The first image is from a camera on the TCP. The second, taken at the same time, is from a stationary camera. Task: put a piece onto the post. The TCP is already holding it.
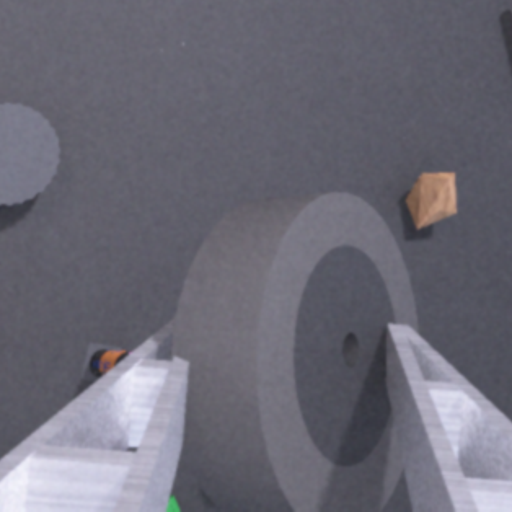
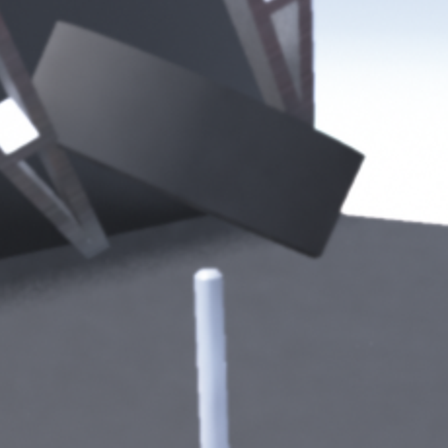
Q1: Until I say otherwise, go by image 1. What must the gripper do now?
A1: Tilt the piece's rear end 27° to the near side, pivoting on its leading end. Move the piece 0.7 cm toward the bottom of the picture and 0.6 cm to the far side. Then slide it straight on.

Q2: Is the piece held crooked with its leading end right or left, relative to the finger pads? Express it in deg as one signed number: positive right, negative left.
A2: -53

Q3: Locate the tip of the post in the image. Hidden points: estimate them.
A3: x=262, y=381

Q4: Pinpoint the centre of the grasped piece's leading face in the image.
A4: x=268, y=346

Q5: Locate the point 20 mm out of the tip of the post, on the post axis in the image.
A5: x=306, y=386

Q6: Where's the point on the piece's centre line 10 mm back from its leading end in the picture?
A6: x=309, y=348

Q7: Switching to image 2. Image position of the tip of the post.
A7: x=208, y=270

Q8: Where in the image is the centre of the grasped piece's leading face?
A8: x=164, y=192

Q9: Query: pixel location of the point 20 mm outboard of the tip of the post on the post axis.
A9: x=204, y=155

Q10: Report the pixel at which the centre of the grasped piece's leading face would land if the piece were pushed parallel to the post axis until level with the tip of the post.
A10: x=167, y=267

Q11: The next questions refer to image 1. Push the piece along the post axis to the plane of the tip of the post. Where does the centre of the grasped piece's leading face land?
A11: x=242, y=345
